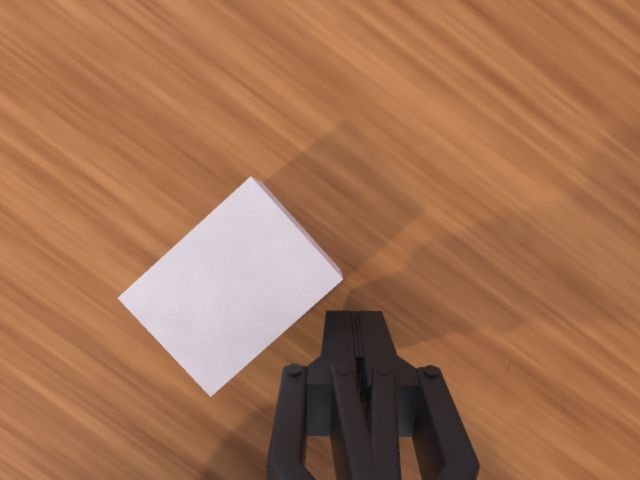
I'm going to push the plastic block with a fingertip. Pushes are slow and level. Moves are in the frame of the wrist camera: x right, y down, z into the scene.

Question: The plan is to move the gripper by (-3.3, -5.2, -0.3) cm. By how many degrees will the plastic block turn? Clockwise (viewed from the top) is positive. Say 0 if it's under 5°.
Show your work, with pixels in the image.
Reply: The push goes from (352, 333) to (269, 205).
In the image, it goes mostly up.
The center of mass is at (238, 281). Projected to the push's height, it's at (242, 277).
The push's line passes right of the center of mass.
Pushing up, right of the center of mass, turns it counterclockwise.
Answer: -37

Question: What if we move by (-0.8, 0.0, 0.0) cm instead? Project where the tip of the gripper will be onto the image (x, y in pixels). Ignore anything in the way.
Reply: (333, 333)

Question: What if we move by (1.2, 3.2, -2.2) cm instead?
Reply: (391, 437)

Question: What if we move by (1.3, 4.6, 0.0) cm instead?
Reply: (385, 447)

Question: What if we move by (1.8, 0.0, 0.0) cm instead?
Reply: (398, 333)

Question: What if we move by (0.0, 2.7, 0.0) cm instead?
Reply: (352, 400)
